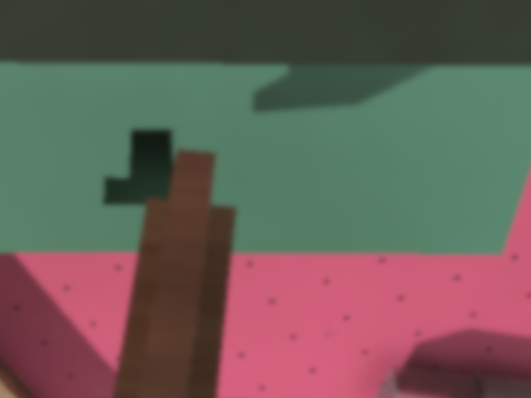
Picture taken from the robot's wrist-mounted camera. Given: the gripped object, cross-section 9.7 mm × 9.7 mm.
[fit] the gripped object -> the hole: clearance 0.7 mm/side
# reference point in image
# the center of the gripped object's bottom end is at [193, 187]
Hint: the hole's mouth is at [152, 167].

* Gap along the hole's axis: 11 mm
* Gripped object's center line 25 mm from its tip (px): [170, 352]
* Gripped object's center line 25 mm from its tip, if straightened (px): [210, 355]
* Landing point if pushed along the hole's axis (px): [186, 127]

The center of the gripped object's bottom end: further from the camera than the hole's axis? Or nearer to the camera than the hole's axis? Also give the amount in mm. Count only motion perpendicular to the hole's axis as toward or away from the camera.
Nearer, 5 mm

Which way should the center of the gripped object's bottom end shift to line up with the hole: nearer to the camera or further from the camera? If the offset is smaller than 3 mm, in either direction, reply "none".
Further

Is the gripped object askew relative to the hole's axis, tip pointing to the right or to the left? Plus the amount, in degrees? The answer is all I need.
Right, 9 degrees

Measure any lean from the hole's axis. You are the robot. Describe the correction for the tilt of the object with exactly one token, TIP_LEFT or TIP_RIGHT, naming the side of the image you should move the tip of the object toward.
TIP_LEFT
